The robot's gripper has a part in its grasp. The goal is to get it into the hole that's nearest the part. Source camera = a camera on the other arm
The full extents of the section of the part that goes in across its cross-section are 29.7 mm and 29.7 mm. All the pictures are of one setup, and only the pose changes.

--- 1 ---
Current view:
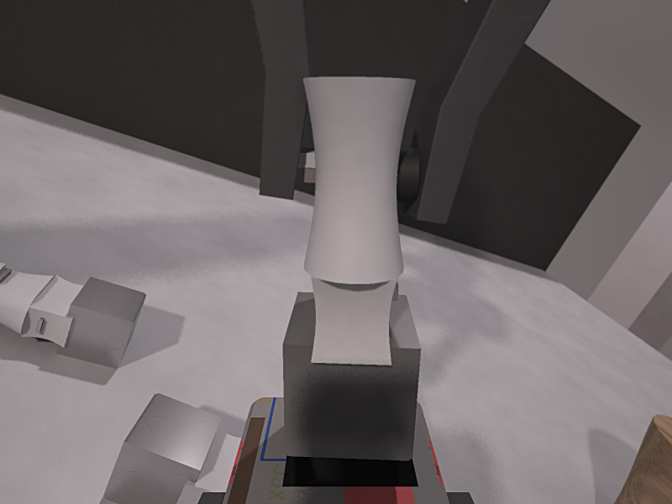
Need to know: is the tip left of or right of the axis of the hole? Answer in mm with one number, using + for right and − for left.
0
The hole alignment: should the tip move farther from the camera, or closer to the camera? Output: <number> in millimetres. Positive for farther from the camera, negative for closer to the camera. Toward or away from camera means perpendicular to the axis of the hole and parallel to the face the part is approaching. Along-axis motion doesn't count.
+3
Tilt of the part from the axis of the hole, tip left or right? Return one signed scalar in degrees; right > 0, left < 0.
-1.0
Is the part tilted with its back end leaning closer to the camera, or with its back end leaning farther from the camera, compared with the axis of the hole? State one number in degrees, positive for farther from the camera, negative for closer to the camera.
-1.0
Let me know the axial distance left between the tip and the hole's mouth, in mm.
9 mm

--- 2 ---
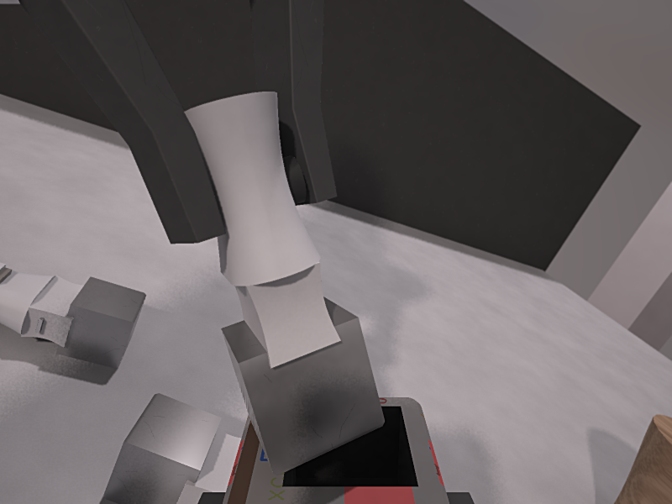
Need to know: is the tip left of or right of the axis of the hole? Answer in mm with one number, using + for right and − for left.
-9
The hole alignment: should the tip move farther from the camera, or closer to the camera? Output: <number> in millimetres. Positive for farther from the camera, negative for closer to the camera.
0
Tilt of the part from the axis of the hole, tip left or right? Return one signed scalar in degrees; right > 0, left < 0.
+14.1
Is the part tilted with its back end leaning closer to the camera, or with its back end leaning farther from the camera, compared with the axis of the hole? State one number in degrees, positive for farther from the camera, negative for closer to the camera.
+4.4
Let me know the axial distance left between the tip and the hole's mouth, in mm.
5 mm

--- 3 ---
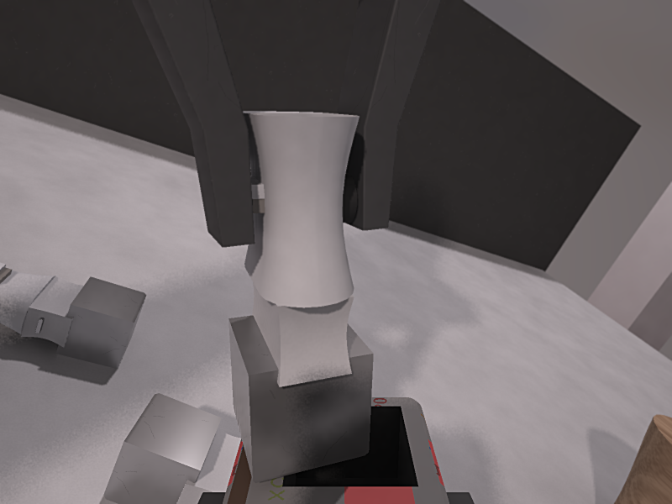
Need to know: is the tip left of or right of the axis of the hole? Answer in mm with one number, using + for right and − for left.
-14
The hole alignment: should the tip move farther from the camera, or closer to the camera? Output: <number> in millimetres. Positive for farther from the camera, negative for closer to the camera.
-1
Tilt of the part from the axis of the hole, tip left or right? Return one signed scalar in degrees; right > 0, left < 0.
-1.0
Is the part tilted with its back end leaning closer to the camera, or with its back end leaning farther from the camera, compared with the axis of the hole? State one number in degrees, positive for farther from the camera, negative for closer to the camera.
-1.2
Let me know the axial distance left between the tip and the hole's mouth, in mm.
2 mm
